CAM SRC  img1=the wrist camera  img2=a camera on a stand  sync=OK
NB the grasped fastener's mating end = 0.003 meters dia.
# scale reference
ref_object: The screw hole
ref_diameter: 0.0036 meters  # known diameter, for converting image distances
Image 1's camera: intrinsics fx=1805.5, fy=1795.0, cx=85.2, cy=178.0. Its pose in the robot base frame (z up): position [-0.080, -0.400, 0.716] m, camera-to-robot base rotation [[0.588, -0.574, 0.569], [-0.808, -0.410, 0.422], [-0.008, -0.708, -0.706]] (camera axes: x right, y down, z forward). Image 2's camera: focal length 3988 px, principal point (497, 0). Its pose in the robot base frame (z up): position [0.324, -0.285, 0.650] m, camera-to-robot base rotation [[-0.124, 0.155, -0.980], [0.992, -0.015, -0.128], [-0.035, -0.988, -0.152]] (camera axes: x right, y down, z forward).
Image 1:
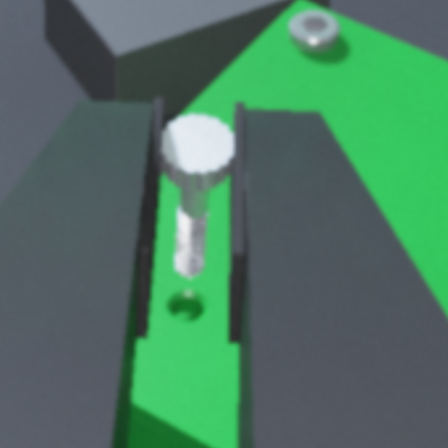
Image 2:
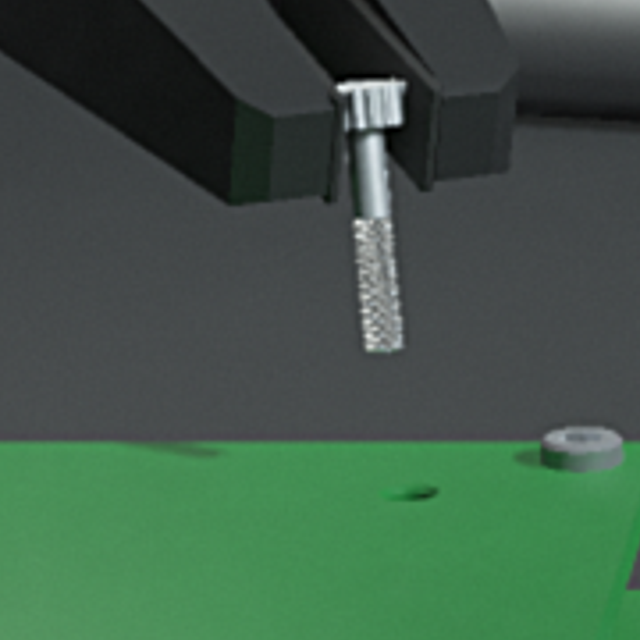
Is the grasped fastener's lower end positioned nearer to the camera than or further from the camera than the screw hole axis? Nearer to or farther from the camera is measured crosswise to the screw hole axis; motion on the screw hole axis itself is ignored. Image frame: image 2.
further

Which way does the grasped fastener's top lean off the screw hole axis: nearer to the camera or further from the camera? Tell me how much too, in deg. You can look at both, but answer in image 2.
6° further

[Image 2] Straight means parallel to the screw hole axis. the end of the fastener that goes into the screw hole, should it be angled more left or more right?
left

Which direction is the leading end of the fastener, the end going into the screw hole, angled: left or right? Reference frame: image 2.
right
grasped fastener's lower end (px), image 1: (189, 266)
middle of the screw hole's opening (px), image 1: (187, 306)
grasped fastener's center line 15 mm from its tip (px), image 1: (195, 177)
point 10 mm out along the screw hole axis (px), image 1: (190, 244)
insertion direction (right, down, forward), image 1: [0.01, 0.71, 0.71]
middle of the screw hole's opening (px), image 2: (408, 492)
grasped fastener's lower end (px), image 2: (384, 348)
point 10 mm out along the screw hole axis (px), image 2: (403, 365)
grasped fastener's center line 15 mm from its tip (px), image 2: (366, 155)
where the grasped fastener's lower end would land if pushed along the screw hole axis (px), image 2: (389, 481)
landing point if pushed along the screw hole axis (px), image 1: (186, 331)
